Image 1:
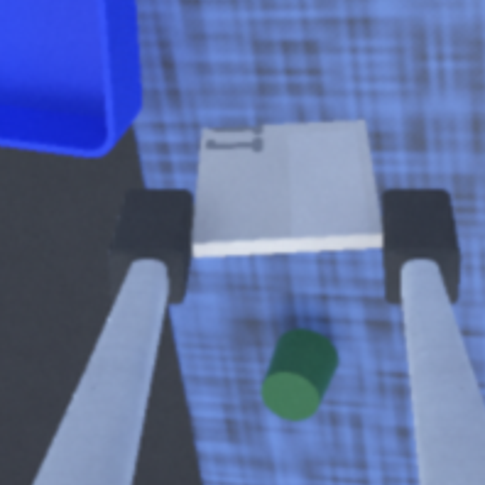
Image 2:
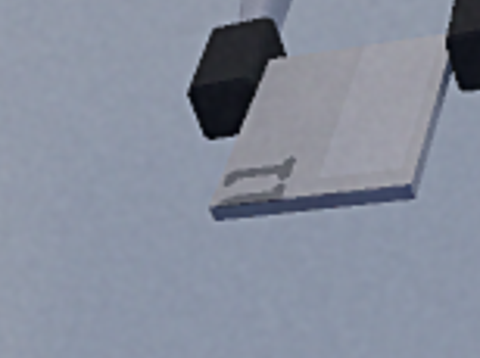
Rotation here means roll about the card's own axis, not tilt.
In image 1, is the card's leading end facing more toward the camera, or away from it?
Away
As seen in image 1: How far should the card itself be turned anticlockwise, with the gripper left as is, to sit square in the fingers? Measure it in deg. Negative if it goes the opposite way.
-2
